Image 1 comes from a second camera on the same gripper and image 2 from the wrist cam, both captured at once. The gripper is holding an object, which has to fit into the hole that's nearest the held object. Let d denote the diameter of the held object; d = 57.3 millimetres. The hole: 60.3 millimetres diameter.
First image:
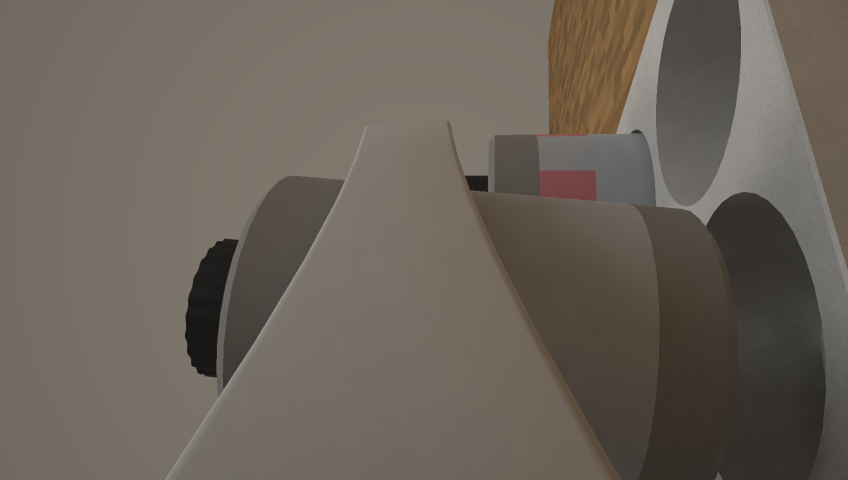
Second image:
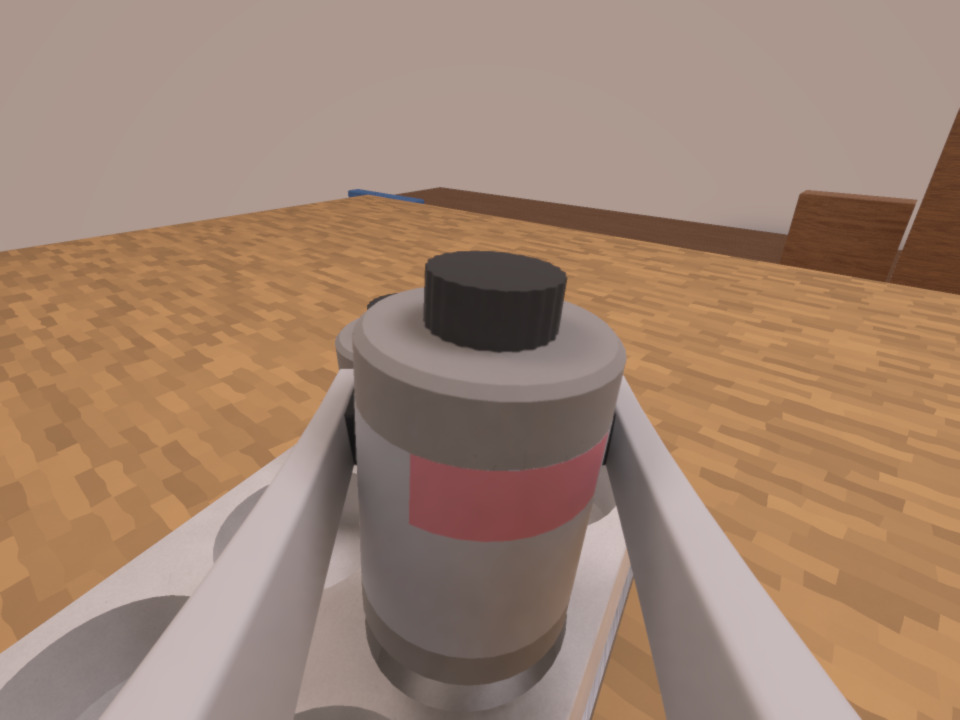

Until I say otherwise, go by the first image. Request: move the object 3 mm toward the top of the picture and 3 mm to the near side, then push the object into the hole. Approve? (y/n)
No. That move goes the wrong way. Swing the object's tail end 4.2 degrees toward the bottom of the picture and 2.3 degrees to the far side, pivoting on its leading end. Move the object 3 mm toward the top of the picture and 3 mm to the far side. Then guide it straight in.

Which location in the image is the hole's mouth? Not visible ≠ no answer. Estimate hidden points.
(738, 345)

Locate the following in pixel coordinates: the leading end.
(675, 356)

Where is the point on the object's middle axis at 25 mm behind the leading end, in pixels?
(545, 342)

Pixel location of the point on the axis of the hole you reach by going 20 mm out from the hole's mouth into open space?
(632, 341)

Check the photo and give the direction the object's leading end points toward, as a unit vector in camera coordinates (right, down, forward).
[0.99, 0.09, -0.10]

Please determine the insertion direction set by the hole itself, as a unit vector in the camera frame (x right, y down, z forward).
[0.99, 0.01, -0.13]

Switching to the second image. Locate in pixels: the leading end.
(465, 585)

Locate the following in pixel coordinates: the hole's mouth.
(466, 603)

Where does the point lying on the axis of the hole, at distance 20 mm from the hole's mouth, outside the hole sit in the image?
(465, 556)

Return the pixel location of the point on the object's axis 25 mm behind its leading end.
(472, 519)

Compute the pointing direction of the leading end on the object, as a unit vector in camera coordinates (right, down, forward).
[-0.08, 0.89, 0.44]

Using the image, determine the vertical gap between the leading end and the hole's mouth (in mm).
13

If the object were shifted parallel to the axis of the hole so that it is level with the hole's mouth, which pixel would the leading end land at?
(466, 614)

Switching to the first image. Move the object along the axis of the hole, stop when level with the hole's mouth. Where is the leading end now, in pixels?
(745, 359)

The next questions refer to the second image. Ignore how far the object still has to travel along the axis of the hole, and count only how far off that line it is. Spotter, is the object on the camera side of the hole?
Yes

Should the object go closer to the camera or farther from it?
Farther
